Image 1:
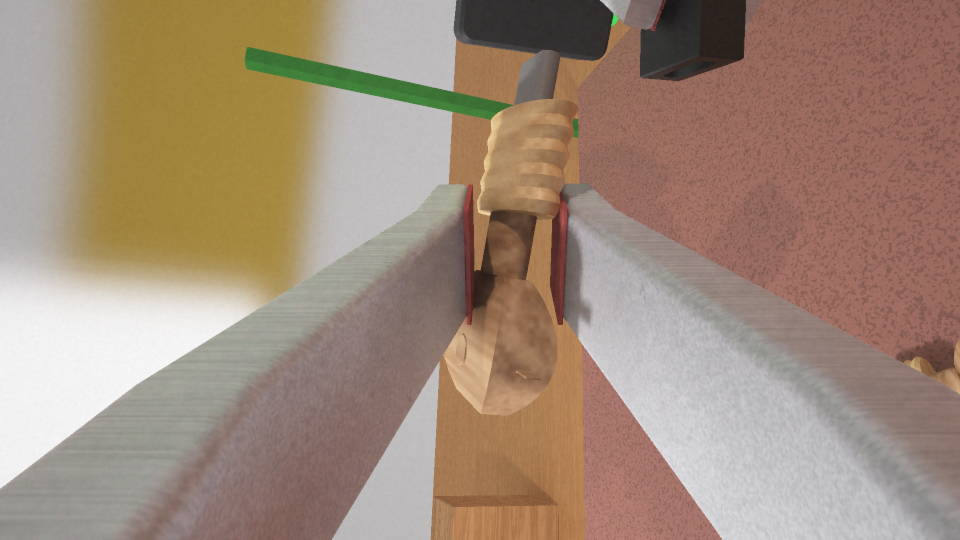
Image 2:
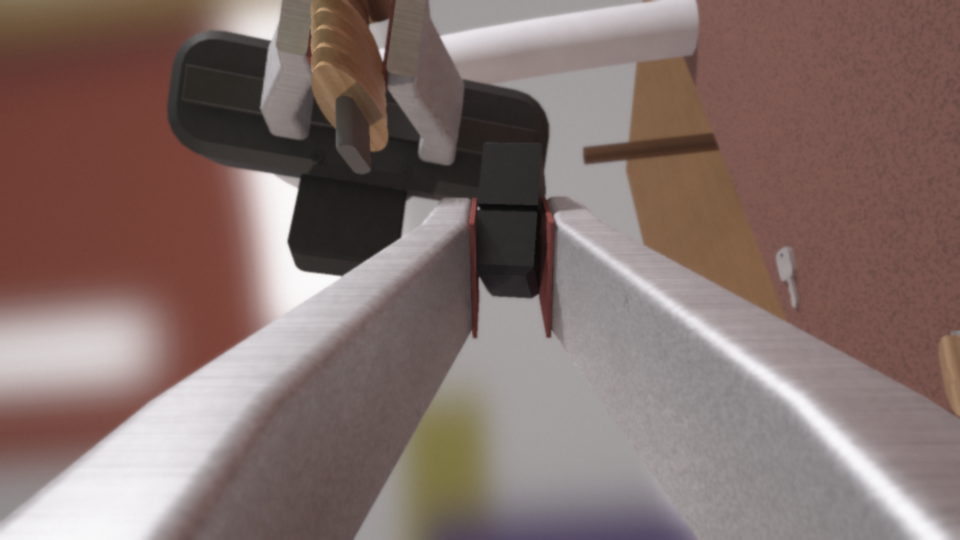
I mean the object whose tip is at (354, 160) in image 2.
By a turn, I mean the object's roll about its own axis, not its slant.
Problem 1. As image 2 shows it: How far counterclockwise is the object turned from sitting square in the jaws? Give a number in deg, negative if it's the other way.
20
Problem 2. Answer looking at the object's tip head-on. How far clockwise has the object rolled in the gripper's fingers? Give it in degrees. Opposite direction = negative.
-20
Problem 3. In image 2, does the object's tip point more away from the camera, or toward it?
Toward
